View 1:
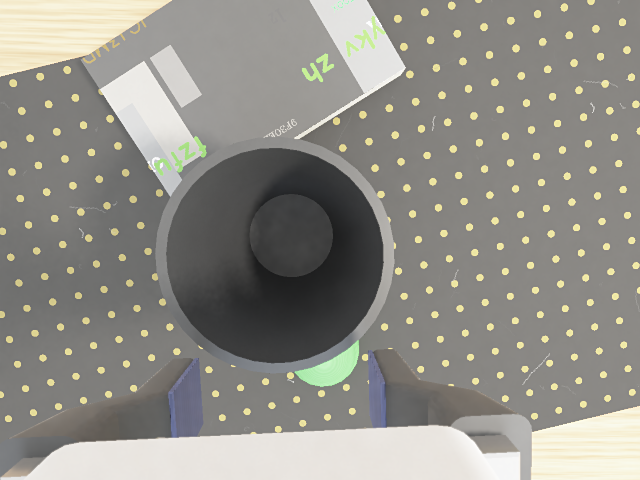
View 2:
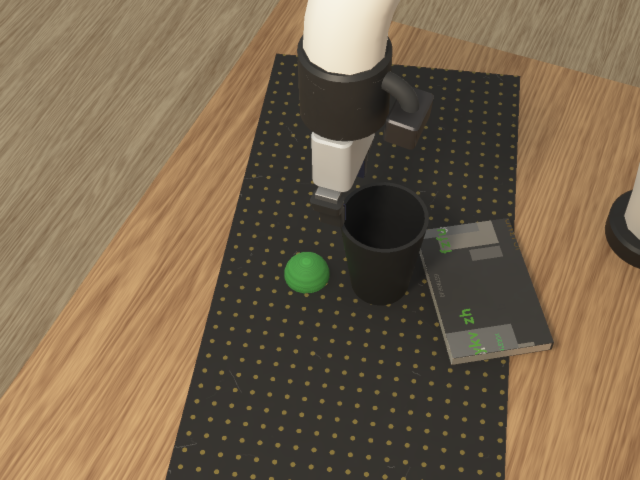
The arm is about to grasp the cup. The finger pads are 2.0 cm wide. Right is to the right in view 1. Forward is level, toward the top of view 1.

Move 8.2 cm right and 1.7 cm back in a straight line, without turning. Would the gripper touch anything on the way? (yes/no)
no
